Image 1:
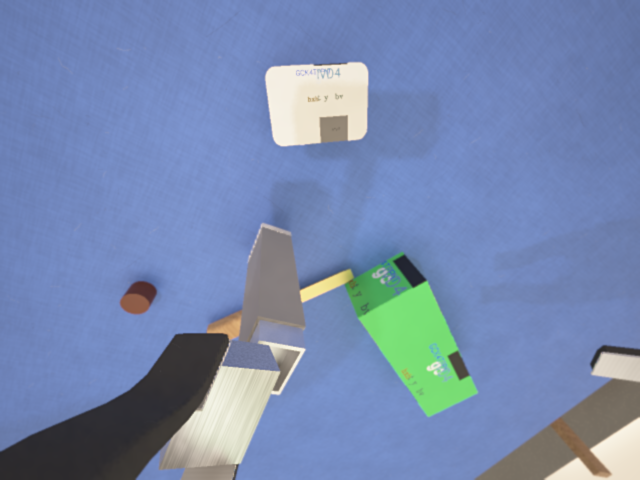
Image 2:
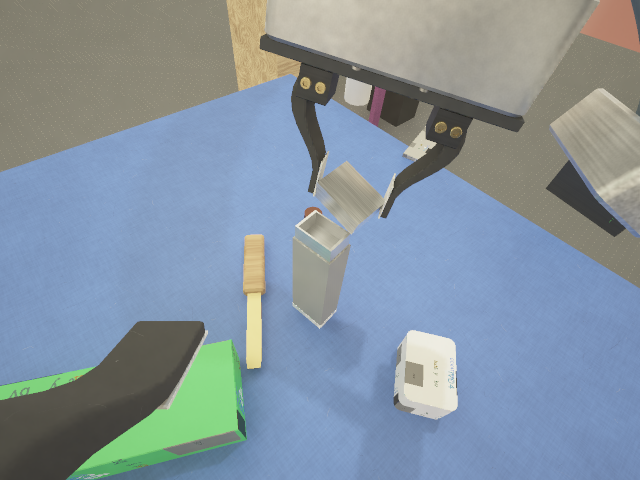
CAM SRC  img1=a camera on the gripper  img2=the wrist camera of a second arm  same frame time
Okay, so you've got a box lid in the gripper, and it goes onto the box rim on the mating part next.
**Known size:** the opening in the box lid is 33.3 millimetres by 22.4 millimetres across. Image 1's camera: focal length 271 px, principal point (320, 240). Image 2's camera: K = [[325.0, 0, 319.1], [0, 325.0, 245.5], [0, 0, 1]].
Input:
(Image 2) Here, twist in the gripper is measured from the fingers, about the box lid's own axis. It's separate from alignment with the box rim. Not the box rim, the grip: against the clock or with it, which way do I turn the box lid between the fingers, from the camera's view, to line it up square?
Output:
against

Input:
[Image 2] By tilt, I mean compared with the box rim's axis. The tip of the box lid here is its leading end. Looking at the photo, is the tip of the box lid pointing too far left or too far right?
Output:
It's pointing too far left.

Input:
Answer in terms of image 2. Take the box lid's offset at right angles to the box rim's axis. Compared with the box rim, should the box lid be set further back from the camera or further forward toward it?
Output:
Further forward

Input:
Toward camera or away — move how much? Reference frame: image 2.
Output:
17.0 mm toward the camera.

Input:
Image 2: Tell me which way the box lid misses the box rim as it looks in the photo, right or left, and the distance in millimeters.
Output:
Right, 13.1 millimeters

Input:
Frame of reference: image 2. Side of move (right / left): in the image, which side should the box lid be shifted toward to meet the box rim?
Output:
Left

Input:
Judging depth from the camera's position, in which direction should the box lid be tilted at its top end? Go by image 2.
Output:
Away from the camera's position

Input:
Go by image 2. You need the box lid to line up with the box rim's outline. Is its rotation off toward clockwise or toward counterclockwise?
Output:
It's off toward clockwise.
